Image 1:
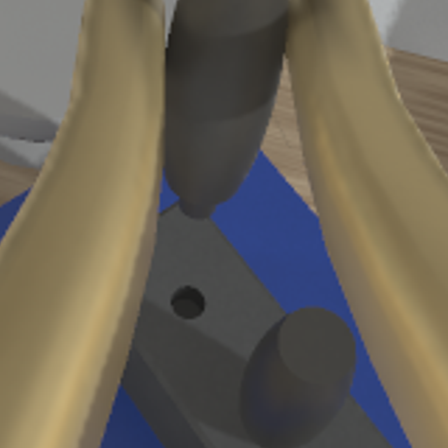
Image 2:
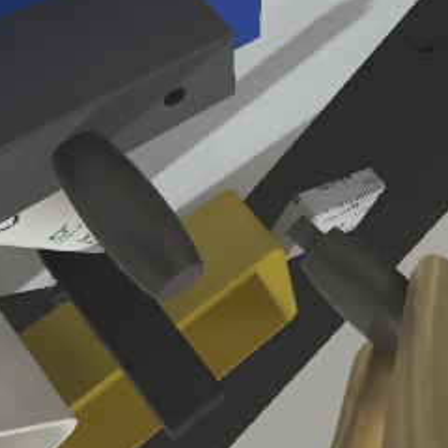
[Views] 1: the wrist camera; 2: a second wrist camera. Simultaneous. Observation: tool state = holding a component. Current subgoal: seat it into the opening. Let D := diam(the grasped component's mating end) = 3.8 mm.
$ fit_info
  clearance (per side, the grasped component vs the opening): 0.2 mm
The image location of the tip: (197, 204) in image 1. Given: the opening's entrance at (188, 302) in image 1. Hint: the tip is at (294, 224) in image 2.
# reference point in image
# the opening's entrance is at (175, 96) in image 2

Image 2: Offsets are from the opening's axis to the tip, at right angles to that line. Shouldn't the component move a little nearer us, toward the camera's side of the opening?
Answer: No
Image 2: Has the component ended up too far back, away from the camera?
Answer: No
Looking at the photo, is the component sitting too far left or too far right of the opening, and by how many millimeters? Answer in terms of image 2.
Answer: Too far right, 1.1 mm
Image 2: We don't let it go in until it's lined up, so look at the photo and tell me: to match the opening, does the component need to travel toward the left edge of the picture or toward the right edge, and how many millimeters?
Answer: Toward the left edge, 1.1 mm
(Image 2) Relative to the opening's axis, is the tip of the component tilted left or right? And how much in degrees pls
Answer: 7 degrees left
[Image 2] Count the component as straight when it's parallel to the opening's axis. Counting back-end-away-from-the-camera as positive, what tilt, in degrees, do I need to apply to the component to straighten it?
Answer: -12 degrees
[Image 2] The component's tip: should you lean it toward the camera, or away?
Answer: away
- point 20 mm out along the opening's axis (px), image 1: (205, 237)
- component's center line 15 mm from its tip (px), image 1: (216, 100)
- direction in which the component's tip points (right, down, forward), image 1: [-0.05, 0.75, 0.66]
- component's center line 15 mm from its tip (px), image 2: (369, 291)
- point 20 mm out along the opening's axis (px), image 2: (251, 185)
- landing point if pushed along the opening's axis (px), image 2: (177, 88)
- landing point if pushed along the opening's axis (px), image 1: (173, 306)
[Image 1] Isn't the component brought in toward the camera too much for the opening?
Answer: Yes
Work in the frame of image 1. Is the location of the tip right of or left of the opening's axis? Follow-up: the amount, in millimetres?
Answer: 1.6 mm left
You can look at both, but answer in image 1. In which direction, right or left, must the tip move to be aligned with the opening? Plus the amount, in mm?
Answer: 1.6 mm right
